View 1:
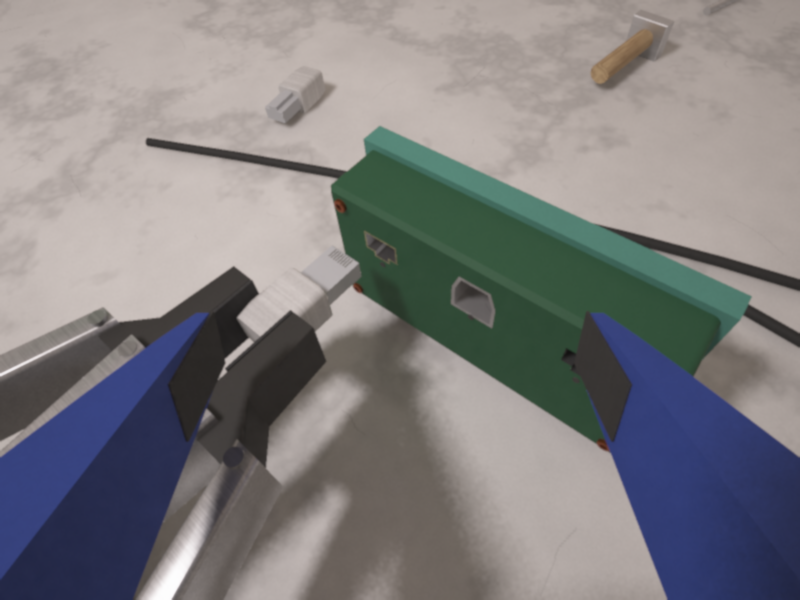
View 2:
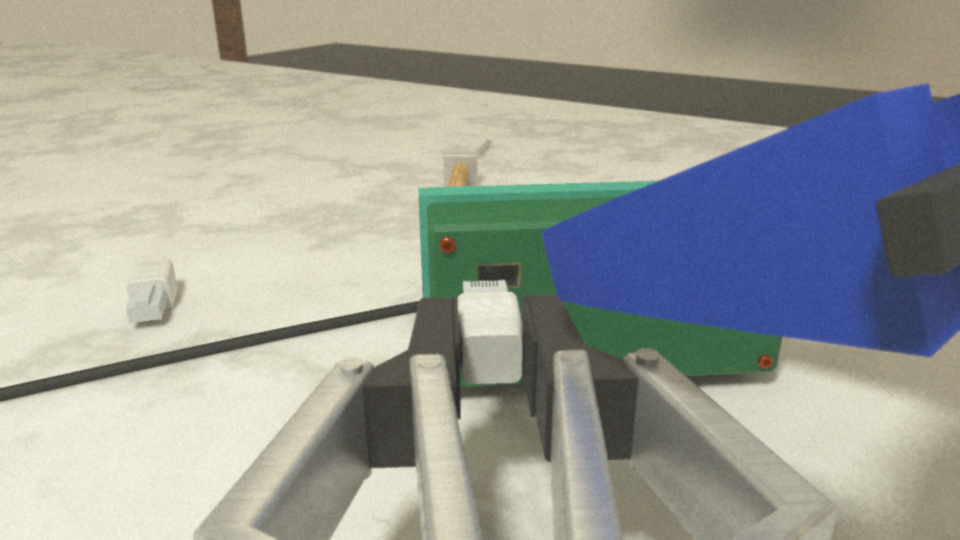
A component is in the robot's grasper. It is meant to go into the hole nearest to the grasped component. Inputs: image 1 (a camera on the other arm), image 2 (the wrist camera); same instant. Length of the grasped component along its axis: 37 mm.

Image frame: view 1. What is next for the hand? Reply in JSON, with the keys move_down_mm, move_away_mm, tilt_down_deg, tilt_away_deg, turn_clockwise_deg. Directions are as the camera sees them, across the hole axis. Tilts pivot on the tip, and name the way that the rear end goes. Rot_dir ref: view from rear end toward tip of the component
{"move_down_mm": 4.5, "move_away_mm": -2.7, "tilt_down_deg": 2, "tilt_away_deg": -1, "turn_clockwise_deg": 0}

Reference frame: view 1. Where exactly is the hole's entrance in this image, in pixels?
[380, 247]

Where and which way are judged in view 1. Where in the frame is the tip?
[347, 260]

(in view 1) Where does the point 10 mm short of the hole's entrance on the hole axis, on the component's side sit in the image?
[360, 267]

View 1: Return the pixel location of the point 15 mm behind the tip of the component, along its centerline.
[312, 291]

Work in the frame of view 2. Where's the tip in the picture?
[484, 291]

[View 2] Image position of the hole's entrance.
[498, 275]

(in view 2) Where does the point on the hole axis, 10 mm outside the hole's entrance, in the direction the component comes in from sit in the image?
[502, 290]

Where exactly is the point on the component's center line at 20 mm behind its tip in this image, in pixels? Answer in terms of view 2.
[488, 325]

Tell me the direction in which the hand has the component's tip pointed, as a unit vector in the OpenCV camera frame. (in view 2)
[-0.05, -0.41, 0.91]

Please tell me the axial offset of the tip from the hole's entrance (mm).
10 mm

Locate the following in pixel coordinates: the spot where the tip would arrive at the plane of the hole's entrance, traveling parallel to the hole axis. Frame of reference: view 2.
[481, 276]

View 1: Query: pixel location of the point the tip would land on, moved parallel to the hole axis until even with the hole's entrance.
[368, 240]

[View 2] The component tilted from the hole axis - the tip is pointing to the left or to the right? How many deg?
right, 2°

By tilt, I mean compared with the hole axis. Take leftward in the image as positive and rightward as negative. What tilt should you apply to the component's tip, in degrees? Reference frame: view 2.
2°
